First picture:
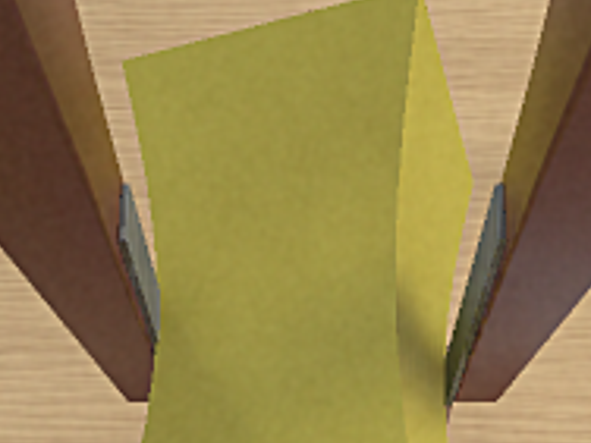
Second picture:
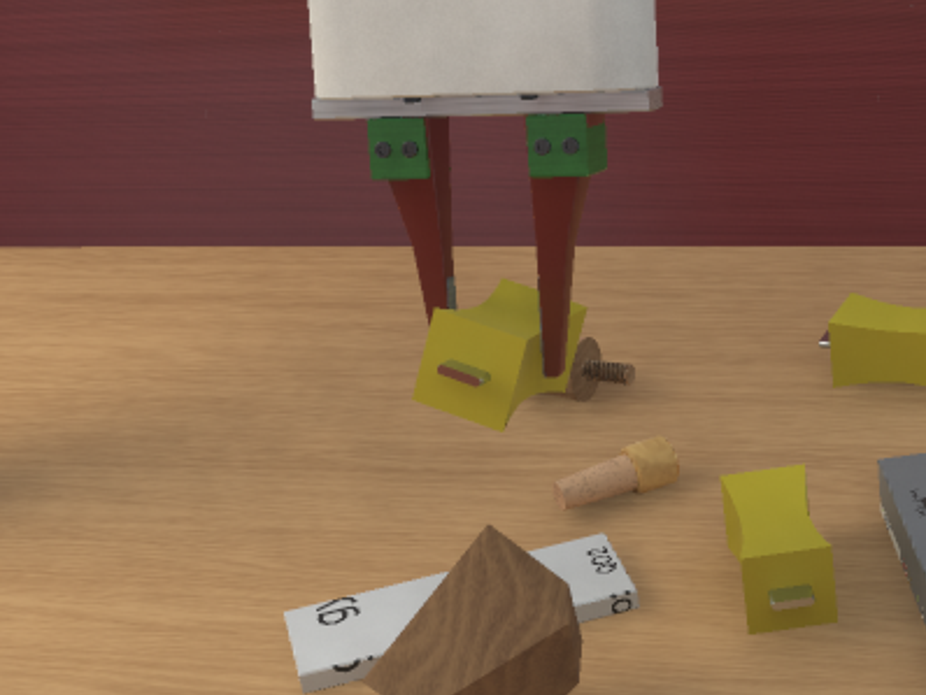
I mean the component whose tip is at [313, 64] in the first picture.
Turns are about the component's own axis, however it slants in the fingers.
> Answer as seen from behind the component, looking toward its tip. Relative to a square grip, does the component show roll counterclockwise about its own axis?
Yes

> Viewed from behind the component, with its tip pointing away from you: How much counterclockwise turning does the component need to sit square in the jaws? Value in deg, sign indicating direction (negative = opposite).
-18

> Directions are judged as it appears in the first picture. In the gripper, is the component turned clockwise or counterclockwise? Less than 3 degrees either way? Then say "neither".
Counterclockwise

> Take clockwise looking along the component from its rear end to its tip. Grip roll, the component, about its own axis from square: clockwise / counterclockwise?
Counterclockwise
